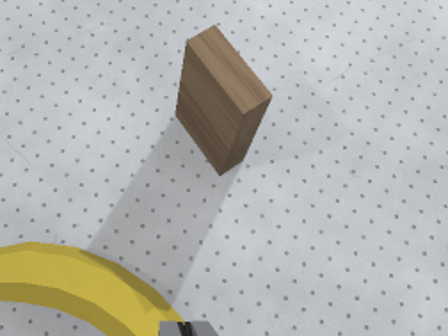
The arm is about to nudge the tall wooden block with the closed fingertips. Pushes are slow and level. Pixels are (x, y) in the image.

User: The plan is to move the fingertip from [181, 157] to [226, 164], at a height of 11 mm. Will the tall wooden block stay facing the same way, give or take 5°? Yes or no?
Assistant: No
